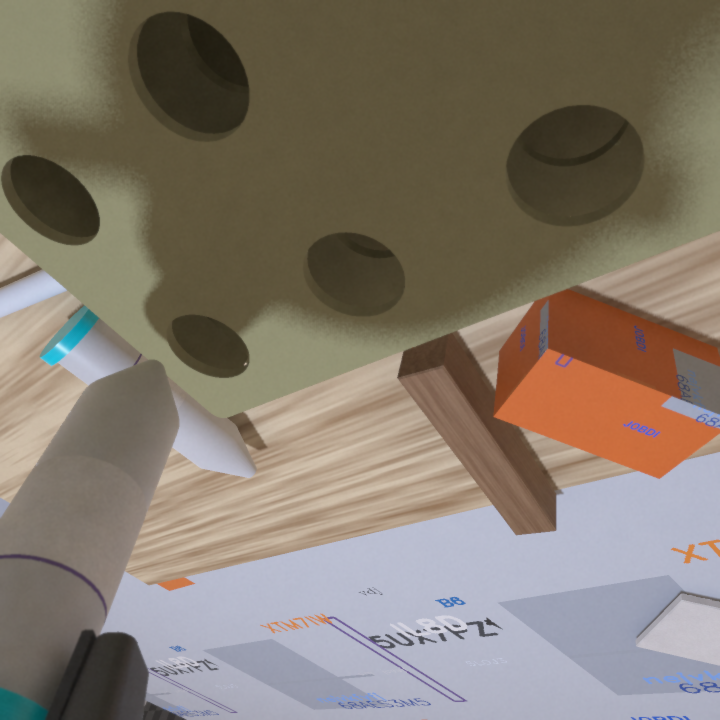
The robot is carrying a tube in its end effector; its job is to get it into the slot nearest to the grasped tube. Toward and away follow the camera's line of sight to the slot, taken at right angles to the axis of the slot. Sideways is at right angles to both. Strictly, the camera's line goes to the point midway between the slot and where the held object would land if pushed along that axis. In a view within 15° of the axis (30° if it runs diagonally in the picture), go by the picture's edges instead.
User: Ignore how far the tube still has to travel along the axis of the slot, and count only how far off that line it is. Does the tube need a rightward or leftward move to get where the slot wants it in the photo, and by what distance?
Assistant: Rightward, 9.9 mm
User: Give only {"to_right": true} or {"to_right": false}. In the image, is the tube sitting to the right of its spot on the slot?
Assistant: {"to_right": false}
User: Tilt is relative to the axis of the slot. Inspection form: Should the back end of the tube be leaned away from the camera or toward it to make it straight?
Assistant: The back end should be leaned 18.7° away from the camera.
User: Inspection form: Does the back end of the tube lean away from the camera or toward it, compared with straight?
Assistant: The back end leans 18.7° toward the camera.
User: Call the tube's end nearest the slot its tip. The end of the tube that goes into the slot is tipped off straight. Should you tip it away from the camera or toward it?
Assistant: toward
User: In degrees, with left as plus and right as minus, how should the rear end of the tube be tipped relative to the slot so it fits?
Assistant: +3.4°
